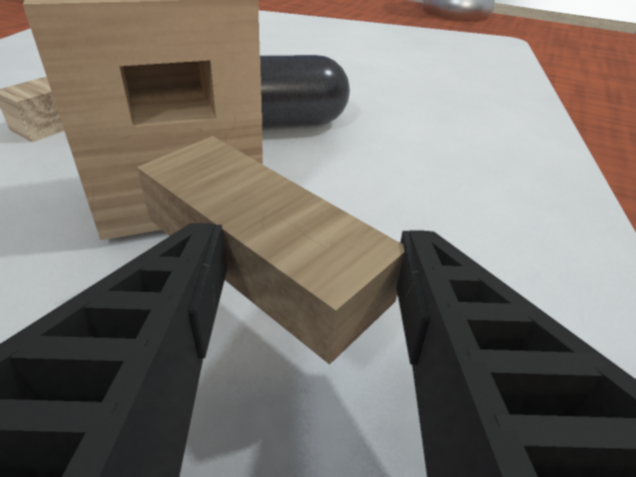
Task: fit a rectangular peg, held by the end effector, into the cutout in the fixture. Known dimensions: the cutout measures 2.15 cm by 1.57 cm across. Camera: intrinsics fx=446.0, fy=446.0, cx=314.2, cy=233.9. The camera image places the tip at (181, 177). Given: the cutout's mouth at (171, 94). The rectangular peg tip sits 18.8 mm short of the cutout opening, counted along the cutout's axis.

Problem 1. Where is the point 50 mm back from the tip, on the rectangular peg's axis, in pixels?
(339, 284)
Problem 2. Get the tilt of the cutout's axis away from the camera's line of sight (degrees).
22 deg
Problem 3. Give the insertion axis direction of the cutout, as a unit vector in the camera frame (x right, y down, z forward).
[-0.35, -0.60, 0.72]
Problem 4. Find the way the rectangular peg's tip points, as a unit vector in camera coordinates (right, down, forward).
[-0.74, -0.46, 0.49]
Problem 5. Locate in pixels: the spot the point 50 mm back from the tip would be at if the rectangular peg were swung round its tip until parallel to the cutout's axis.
(222, 335)
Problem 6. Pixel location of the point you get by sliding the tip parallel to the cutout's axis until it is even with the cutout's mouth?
(172, 142)
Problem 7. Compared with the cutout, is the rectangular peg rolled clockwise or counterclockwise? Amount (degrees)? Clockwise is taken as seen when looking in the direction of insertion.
counterclockwise, 1 deg
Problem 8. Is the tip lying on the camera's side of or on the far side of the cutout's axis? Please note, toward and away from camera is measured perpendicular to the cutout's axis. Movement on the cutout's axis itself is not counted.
far side
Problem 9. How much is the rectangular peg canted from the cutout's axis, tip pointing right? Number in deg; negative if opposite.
-27
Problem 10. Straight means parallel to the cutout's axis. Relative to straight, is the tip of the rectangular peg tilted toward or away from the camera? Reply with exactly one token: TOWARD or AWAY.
TOWARD
